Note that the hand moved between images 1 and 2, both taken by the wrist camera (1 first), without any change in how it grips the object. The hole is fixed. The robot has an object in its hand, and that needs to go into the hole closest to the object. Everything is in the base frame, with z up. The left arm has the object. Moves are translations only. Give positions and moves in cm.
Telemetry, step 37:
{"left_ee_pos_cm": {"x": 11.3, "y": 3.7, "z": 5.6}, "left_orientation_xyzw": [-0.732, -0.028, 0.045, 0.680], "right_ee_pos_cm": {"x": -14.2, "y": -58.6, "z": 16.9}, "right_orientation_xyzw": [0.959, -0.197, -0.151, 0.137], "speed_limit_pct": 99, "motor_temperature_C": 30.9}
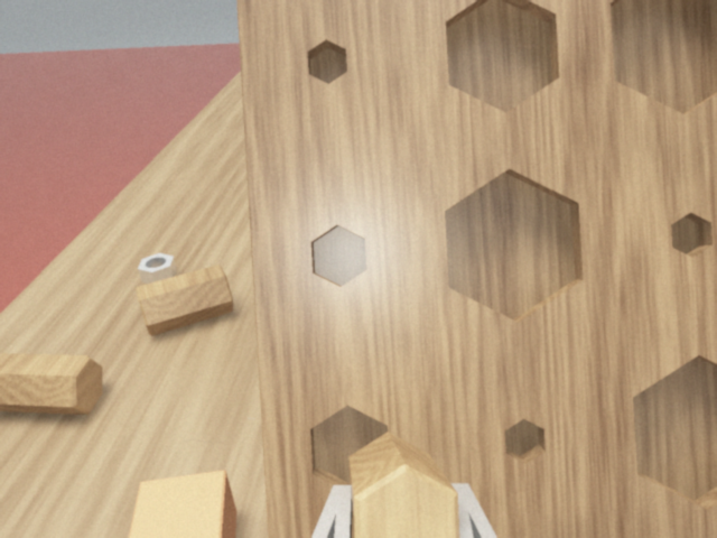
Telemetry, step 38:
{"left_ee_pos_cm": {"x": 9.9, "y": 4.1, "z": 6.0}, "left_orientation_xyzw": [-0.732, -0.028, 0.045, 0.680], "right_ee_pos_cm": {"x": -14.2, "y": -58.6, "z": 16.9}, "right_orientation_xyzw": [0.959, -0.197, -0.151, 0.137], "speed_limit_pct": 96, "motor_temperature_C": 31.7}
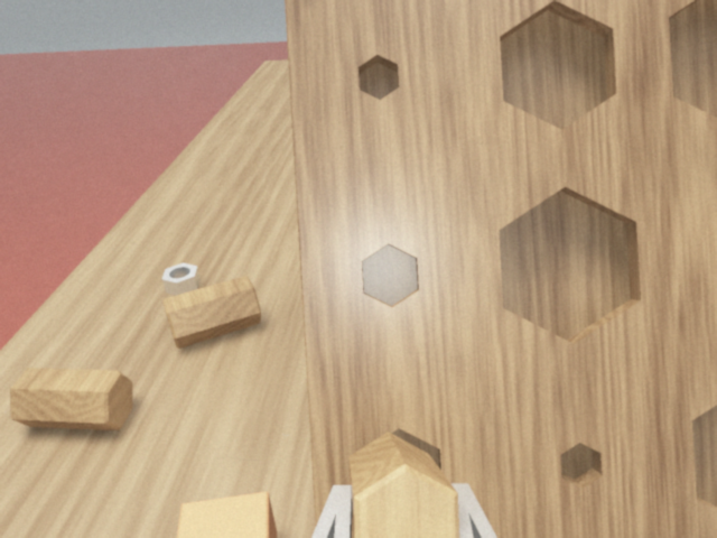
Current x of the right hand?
-14.2 cm
